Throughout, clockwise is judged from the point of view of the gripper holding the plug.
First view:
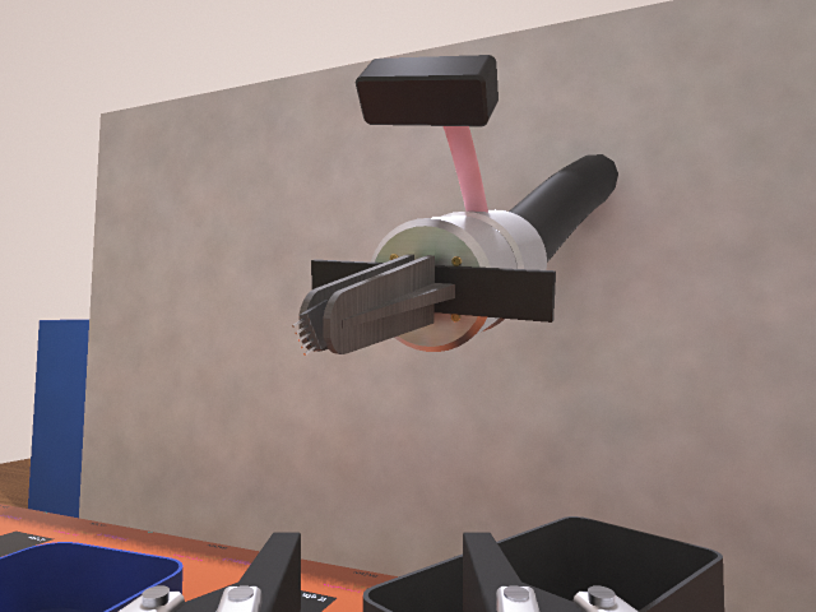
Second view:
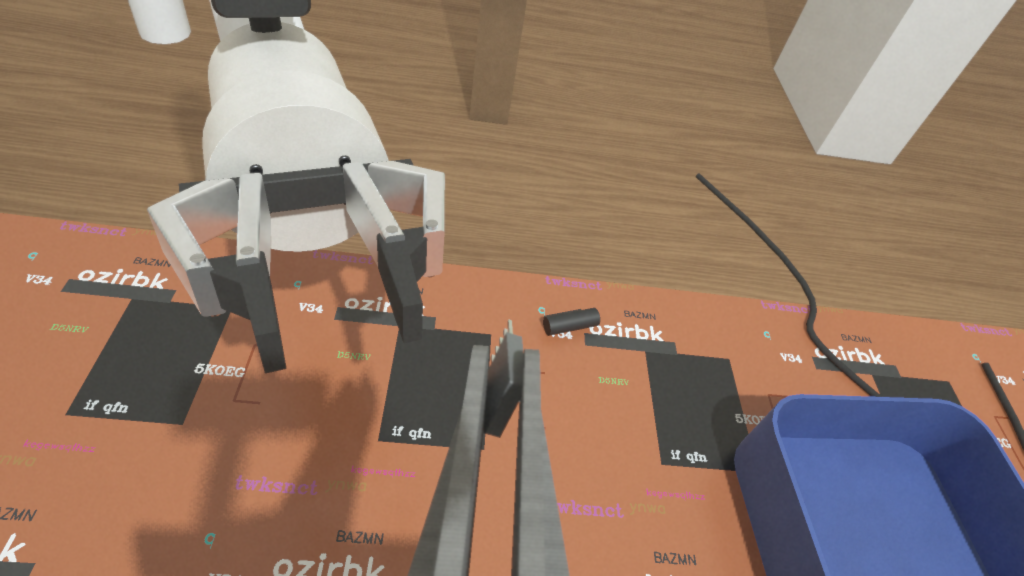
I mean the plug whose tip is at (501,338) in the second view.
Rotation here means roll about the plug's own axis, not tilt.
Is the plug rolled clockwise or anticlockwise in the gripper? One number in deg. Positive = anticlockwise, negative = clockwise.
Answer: -19
